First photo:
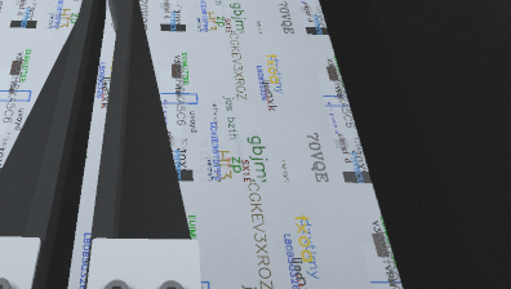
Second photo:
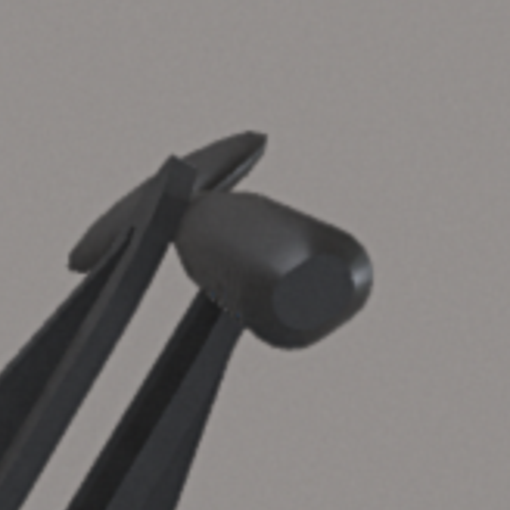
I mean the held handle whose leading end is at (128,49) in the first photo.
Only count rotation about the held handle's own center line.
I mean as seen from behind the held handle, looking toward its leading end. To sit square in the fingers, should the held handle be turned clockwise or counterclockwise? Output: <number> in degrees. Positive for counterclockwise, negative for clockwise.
-28
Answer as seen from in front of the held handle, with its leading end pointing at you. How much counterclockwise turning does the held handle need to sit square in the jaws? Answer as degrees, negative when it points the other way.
+28
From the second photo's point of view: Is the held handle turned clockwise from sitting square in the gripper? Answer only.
Yes
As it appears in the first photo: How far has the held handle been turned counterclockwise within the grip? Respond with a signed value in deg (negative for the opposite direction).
+28
